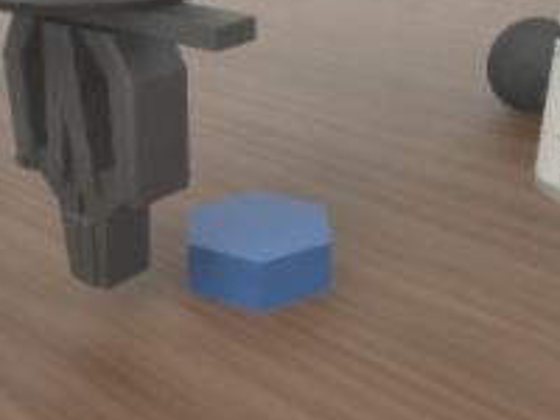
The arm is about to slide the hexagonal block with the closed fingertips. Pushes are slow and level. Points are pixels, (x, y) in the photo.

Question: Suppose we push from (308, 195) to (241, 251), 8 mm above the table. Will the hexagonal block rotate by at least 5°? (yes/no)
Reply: yes
